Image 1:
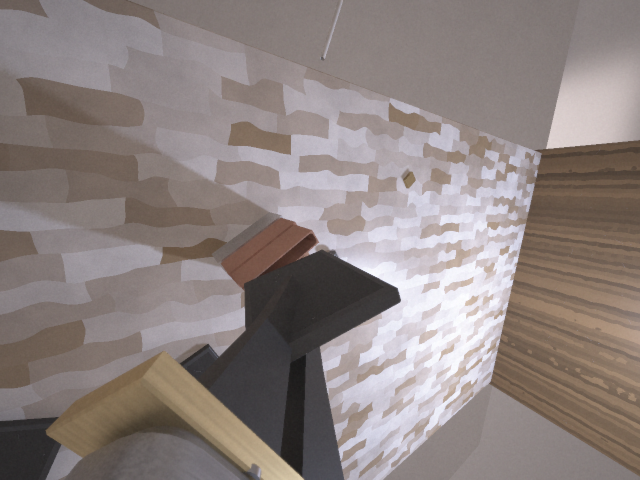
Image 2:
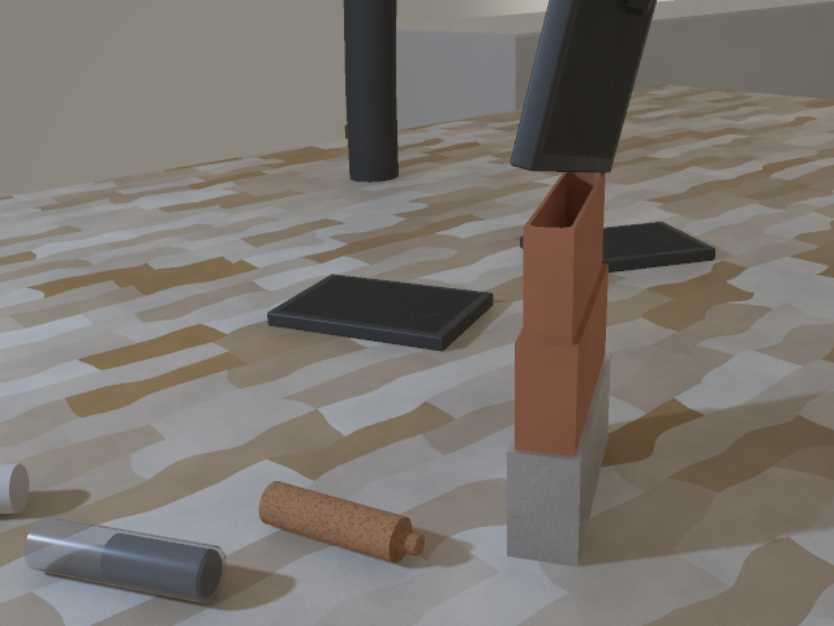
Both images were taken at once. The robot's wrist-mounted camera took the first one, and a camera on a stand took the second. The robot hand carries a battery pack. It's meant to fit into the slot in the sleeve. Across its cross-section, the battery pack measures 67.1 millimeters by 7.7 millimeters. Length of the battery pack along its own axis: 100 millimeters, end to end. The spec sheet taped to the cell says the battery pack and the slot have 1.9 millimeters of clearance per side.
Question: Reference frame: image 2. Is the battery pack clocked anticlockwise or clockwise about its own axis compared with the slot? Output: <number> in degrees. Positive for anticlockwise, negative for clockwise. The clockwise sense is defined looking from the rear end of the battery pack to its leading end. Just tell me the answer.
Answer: -14
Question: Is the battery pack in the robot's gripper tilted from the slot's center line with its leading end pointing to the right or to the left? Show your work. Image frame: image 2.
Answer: Leading end at (564, 169)
30 mm back along its center line: (590, 70)
If it were straight, that would be at (566, 68)
The difference has a component of 23.8 px to the right
At about 3.44 px/mm, that's 23.8 / 3.44 = 6.9 mm
Its rear end leans asin(6.9 / 30) = 13° that way, so its leading end points to the left
Final answer: left
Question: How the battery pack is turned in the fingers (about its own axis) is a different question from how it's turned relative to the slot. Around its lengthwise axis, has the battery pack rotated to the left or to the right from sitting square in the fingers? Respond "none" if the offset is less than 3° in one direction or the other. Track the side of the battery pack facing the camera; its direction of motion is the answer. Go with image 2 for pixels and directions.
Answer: left
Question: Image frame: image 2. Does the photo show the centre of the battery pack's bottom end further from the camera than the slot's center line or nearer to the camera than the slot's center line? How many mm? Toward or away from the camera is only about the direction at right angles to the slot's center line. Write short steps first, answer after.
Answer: Image 2: leading end at (564, 169), slot at (568, 196)
Image 1: leading end at (286, 269), slot at (283, 263)
Let g be the gap along the axis, d the offset away from image 2's camera, and s the offset to the right in image 2
s ≈ -1.5 mm
In image 2 it looks 8.1 mm out along the axis: 0.97 g + 0.24 d = 8.1
In image 1 it looks 2.8 mm across the axis (down is positive): 0.99 d - 0.17 s = 2.8
Solving: g = 7.7 mm, d = 2.6 mm
Final answer: further, 2.6 mm
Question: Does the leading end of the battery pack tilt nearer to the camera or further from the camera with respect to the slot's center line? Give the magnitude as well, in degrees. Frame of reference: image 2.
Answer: nearer, 8°
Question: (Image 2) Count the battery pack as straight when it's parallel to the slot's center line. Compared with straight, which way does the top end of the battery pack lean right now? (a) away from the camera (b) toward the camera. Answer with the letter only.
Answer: a
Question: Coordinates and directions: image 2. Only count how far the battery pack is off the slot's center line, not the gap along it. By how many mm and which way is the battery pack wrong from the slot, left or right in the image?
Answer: 1.5 mm left
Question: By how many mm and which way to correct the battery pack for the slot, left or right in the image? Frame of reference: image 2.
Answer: 1.5 mm right
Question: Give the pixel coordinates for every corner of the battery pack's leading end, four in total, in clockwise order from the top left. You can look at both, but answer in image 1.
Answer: (244, 283), (322, 249), (324, 256), (248, 290)
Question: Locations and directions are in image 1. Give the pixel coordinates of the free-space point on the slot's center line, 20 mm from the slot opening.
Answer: (294, 270)
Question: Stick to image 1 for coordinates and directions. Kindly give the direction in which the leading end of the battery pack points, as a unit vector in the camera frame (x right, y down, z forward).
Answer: [-0.31, -0.13, 0.94]
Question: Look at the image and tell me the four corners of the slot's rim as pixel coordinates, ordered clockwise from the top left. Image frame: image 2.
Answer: (567, 171), (601, 172), (570, 228), (528, 226)
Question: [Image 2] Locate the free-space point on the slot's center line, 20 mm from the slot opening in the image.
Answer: (570, 130)
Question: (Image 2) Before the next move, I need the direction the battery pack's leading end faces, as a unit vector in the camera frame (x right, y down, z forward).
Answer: [-0.21, 0.94, 0.26]
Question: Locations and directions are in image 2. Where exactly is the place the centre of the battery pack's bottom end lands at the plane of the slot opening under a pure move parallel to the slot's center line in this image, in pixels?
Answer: (564, 194)
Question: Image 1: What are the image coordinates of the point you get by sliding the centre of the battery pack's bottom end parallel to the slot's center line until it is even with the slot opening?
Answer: (282, 266)
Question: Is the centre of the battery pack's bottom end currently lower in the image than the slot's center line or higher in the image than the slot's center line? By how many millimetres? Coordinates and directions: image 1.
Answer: lower, 2.8 mm
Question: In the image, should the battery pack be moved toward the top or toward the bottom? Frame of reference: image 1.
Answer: Top
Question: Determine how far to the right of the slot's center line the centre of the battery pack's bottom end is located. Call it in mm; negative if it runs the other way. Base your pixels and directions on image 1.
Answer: -1.0
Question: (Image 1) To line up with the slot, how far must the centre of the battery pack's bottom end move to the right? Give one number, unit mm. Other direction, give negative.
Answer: +1.0
